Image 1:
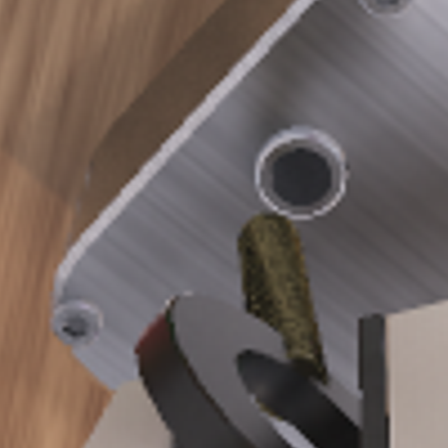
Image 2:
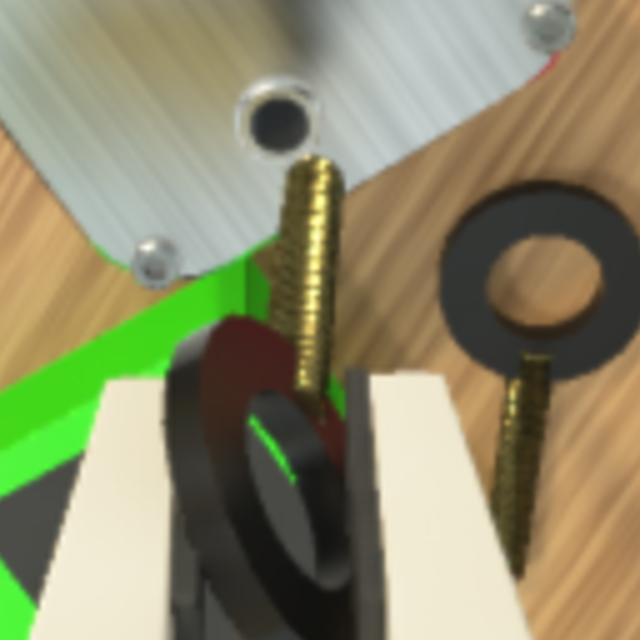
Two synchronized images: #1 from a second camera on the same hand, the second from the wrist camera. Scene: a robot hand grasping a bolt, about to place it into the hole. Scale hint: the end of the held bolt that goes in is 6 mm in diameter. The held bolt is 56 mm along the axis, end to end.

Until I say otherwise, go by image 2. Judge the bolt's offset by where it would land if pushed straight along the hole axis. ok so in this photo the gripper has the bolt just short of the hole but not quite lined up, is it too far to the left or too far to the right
too far to the right

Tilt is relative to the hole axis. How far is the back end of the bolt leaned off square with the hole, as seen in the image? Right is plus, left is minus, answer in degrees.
-5°

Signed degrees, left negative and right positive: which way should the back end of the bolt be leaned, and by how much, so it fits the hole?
+5°

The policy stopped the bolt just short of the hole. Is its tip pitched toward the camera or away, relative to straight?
Its tip is pitched toward the camera.

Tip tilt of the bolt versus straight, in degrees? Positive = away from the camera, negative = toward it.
-4°

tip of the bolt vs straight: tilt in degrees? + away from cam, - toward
-4°
